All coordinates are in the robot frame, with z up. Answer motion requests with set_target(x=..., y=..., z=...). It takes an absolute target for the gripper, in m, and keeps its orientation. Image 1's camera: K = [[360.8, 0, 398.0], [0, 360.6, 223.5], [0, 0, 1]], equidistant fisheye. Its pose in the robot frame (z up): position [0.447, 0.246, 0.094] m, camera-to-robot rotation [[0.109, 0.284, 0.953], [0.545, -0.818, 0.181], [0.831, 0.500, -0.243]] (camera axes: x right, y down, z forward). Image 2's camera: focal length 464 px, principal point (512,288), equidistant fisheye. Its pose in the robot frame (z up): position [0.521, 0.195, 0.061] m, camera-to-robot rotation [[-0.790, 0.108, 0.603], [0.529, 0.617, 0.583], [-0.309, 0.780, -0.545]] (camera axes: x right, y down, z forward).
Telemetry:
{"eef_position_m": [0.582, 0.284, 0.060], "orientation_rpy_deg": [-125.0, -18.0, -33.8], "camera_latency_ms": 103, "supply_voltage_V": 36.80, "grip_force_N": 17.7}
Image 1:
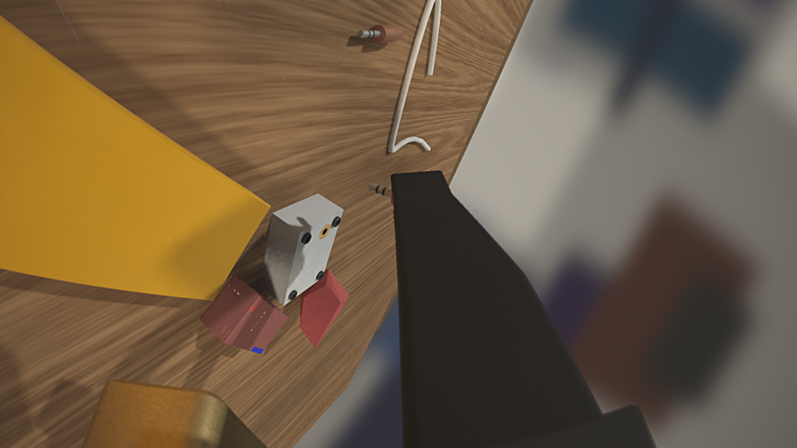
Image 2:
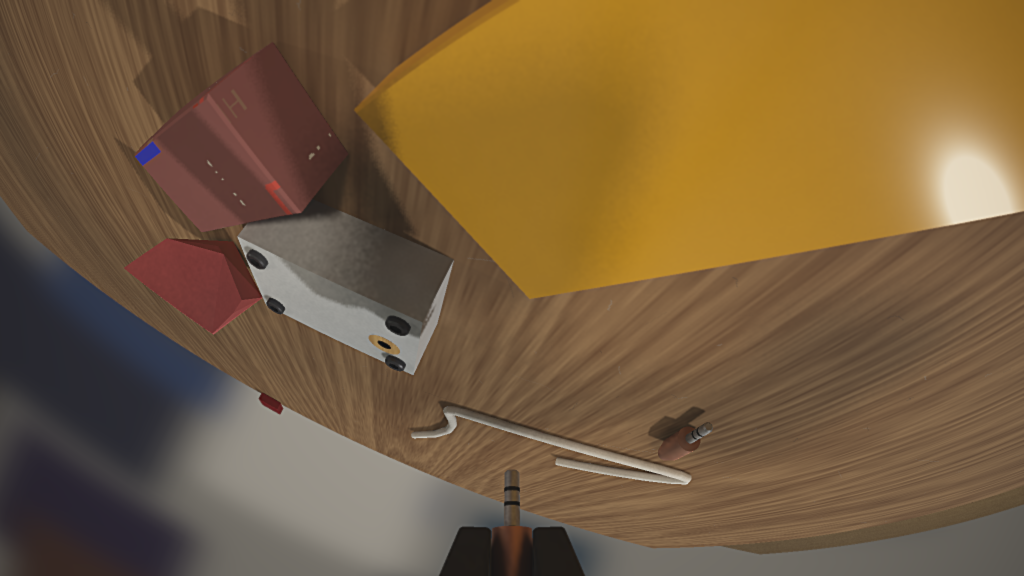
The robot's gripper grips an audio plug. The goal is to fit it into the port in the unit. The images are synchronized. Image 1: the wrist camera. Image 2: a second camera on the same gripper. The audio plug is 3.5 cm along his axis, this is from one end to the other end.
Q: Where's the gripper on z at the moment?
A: 0.060 m

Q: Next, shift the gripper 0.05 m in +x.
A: set_target(x=0.632, y=0.284, z=0.060)
